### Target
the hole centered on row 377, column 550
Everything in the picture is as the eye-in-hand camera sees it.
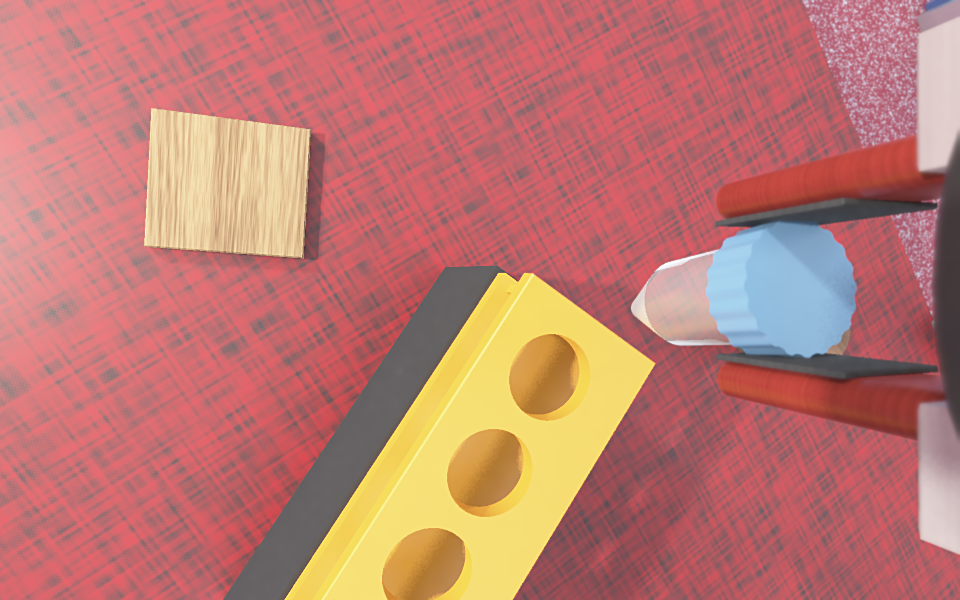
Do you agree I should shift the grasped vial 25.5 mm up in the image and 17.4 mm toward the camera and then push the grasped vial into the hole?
No. That move goes the wrong way. Tilt the grasped vial's rear end 8 deg down in the image, pivoting on its tip. Shift the grasped vial 25.5 mm down in the image and 17.4 mm toward the camera. Then push it straight in.
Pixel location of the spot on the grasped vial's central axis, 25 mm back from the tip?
(696, 300)
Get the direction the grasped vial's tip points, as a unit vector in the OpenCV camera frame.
[-0.29, 0.09, 0.95]
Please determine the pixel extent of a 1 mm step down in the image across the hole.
3.5
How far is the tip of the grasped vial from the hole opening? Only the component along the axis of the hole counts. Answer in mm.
8.5 mm
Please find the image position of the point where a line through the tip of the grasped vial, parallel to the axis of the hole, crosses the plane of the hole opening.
(624, 306)
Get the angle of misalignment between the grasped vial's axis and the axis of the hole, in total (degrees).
8
